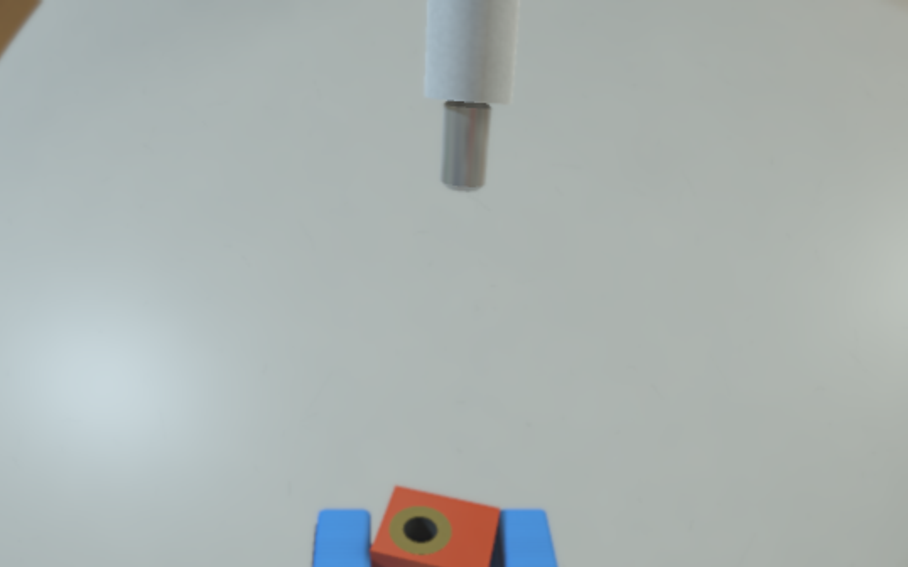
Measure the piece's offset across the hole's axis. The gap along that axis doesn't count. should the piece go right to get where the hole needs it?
no
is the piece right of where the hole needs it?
yes
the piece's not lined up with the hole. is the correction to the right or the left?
to the left
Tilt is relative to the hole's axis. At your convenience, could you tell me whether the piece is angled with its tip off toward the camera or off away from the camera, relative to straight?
Toward
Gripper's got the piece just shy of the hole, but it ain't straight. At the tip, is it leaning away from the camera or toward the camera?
Toward
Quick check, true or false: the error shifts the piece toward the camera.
False
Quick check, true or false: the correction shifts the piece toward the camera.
True
